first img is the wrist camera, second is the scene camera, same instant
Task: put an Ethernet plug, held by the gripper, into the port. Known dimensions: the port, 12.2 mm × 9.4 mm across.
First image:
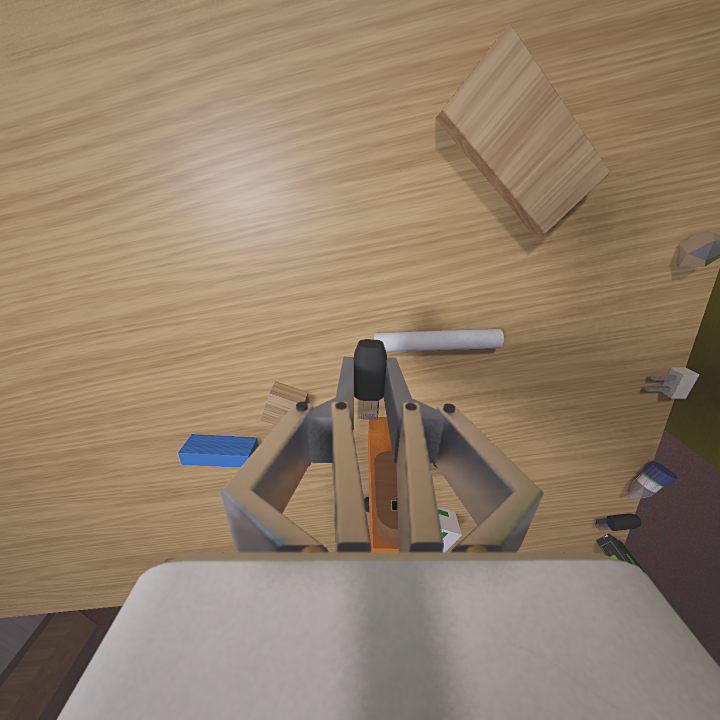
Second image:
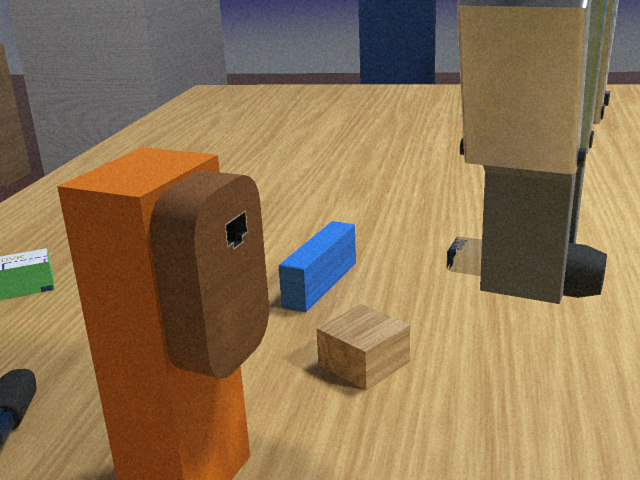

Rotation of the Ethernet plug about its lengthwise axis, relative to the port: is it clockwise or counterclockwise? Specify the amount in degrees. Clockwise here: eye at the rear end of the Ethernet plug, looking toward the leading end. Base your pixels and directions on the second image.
Counterclockwise, 1.4 deg
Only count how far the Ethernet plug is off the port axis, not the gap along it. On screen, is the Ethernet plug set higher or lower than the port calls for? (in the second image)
higher
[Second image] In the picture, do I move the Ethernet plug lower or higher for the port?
Move it lower in the picture.
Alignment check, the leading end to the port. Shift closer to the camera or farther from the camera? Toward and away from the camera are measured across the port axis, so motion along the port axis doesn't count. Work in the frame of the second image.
Closer
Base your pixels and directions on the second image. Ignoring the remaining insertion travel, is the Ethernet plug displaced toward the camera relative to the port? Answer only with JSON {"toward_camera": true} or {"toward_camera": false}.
{"toward_camera": false}
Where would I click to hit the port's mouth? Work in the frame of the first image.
(401, 505)
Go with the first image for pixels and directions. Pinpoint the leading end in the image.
(367, 415)
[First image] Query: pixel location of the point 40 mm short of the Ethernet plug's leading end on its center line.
(370, 353)
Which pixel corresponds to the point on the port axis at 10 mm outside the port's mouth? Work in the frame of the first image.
(402, 495)
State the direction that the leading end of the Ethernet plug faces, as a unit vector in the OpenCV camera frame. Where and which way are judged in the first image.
[-0.03, 0.89, 0.46]
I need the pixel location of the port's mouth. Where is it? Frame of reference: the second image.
(236, 228)
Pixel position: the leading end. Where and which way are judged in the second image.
(451, 252)
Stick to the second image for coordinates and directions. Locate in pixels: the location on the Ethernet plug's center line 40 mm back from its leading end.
(582, 271)
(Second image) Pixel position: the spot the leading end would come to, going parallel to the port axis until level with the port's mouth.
(274, 227)
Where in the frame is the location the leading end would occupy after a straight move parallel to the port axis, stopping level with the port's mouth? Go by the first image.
(363, 492)
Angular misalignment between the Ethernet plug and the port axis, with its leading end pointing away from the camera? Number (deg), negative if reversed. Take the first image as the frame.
0.0
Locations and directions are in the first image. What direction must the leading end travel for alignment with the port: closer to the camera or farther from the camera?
Closer
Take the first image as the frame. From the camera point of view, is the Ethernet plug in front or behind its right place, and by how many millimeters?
Behind, 6.1 mm
